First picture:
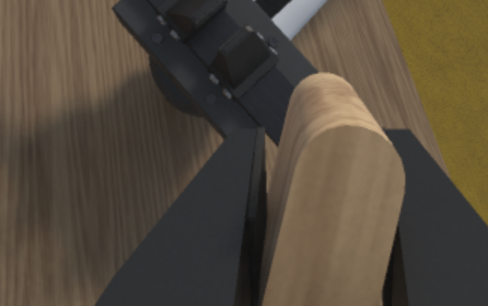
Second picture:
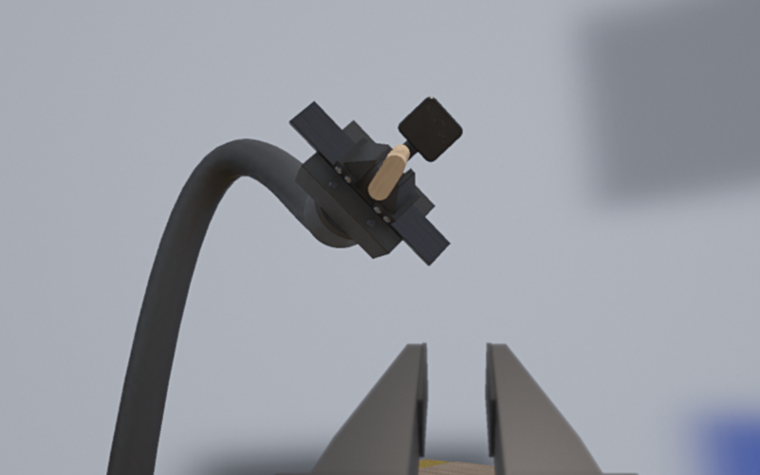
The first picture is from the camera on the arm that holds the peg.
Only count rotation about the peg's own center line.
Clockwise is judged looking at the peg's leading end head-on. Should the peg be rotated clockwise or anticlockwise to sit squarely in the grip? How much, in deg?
13.9° clockwise

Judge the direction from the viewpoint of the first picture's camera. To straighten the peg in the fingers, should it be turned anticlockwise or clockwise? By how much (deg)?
13.9° anticlockwise

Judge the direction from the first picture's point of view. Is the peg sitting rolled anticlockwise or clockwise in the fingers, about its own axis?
Clockwise

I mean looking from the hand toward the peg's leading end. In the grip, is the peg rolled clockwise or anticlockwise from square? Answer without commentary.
Clockwise
